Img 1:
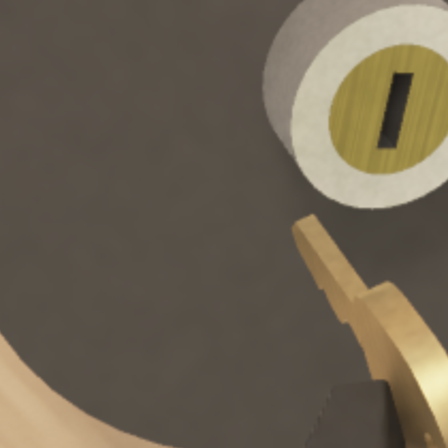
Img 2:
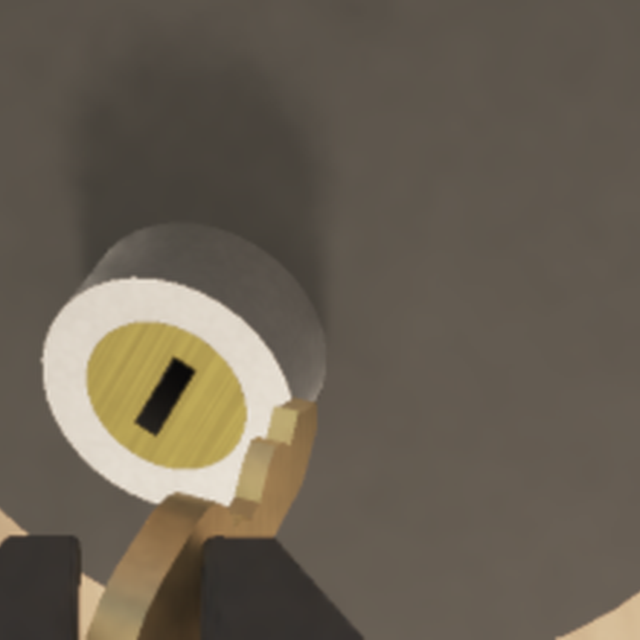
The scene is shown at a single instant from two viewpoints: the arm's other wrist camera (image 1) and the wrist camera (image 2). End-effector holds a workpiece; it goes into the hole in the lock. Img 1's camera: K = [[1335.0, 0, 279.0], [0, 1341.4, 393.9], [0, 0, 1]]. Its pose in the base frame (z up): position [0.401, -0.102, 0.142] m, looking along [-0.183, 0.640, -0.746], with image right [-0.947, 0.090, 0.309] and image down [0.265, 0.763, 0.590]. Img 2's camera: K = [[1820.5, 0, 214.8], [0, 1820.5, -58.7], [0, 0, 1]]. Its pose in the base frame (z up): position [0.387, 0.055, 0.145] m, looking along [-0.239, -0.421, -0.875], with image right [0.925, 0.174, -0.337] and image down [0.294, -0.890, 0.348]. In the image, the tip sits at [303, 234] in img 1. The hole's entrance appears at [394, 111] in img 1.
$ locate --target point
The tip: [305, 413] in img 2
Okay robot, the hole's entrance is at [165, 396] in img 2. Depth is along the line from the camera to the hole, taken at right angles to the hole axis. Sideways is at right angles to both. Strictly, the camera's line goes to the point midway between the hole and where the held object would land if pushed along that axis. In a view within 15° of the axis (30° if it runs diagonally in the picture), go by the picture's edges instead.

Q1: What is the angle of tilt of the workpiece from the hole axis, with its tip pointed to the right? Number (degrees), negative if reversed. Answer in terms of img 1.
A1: -1

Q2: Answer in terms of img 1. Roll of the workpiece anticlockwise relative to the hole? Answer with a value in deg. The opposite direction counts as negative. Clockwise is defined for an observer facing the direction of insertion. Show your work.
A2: Across its tip, its midline runs from [294, 237] to [311, 230]
Matched to the hole, that would run from [294, 234] to [311, 233]
So it's rolled about 26° anticlockwise
=> 26

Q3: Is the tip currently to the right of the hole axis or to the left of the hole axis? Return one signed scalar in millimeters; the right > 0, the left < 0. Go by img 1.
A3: -14.0

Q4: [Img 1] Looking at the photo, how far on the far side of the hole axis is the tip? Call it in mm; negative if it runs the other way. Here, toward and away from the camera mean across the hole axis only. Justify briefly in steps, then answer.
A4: Img 1: tip at [303, 234], hole at [394, 111]
Img 2: tip at [305, 413], hole at [165, 396]
Let g be the gap along the axis, d the offset away from img 1's camera, and s the offset to the right in img 1
s ≈ -14.0 mm
In img 1 it looks 2.8 mm out along the axis: 0.57 g + 0.82 d + 0.08 s = 2.8
In img 2 it looks -4.6 mm out along the axis: 0.66 g - 0.54 d + 0.53 s = -4.6
Solving: g = 5.2 mm, d = 1.2 mm
=> 1.2

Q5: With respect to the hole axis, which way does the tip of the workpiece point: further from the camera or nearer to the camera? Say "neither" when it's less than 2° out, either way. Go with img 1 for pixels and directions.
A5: neither

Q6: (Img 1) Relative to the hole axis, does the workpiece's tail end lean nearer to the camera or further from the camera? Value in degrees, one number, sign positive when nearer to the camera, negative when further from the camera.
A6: -1
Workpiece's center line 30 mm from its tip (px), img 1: [435, 423]
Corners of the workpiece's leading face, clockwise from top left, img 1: [291, 228], [308, 220], [314, 239], [297, 247]
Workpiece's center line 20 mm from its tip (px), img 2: [204, 588]
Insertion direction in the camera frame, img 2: [0.34, -0.35, 0.88]
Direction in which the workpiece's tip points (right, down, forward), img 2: [0.36, -0.33, 0.87]
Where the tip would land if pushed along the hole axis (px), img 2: [325, 373]
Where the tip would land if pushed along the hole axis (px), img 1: [285, 207]

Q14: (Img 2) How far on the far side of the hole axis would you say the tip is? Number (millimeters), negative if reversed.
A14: -10.1

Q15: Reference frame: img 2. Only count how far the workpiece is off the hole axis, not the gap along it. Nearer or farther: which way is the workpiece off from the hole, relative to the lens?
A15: Nearer
